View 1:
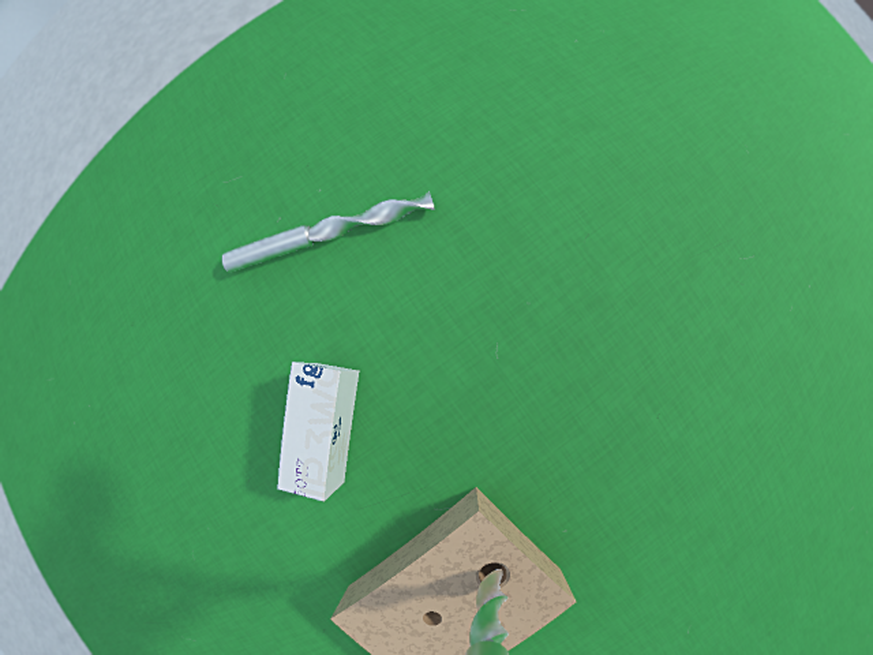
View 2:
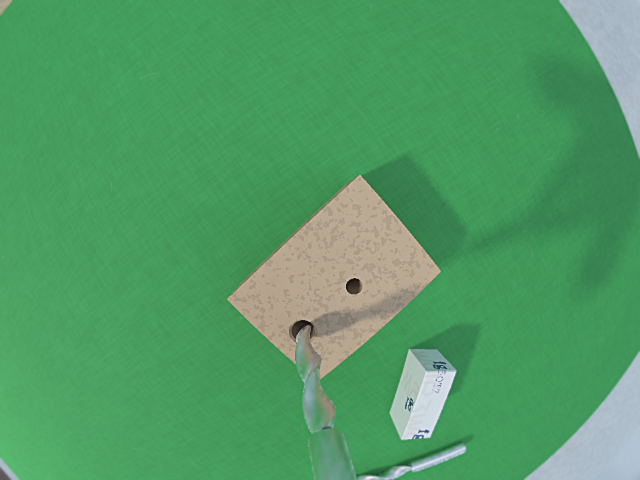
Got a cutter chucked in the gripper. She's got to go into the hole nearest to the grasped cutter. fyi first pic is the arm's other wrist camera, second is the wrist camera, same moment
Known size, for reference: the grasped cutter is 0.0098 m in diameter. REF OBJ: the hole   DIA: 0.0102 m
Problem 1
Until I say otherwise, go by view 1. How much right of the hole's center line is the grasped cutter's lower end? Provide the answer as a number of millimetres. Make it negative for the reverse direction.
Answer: 0
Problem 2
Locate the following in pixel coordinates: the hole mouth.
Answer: (493, 576)
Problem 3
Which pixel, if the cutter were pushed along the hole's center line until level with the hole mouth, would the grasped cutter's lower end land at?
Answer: (492, 576)
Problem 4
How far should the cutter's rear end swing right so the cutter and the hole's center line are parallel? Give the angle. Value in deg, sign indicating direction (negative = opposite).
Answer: 4
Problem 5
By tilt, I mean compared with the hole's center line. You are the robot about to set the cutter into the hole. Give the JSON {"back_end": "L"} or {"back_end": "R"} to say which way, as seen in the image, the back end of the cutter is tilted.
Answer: {"back_end": "L"}
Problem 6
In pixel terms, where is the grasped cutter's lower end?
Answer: (493, 579)
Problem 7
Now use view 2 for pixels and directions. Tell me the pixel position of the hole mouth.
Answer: (303, 331)
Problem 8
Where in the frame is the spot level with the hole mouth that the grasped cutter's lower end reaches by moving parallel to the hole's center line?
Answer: (303, 331)
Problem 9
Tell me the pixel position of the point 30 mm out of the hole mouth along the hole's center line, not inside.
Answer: (303, 367)
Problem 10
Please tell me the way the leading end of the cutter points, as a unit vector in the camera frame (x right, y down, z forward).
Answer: [-0.16, -0.26, 0.95]
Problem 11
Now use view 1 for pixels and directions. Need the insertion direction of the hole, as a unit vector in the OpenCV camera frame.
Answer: [0.06, 0.10, 0.99]
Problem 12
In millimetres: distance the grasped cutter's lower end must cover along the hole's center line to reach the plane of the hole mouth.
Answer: 2 mm
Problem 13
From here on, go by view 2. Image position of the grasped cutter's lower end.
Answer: (303, 334)
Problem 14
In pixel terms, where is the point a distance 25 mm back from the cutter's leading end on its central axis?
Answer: (311, 373)
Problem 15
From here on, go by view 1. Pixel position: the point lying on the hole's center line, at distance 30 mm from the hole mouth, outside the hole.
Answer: (500, 624)
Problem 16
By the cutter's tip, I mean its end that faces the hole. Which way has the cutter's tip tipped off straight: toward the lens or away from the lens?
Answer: Away from the lens, by 10°.
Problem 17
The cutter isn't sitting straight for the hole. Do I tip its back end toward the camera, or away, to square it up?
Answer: Away
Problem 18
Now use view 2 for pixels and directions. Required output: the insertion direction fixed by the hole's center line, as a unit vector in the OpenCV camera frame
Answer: [-0.06, -0.10, 0.99]
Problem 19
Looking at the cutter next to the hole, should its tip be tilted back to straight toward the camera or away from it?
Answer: Its tip should be tilted back away from the camera.
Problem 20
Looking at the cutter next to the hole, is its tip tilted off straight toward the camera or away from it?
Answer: Its tip is tilted off toward the camera.
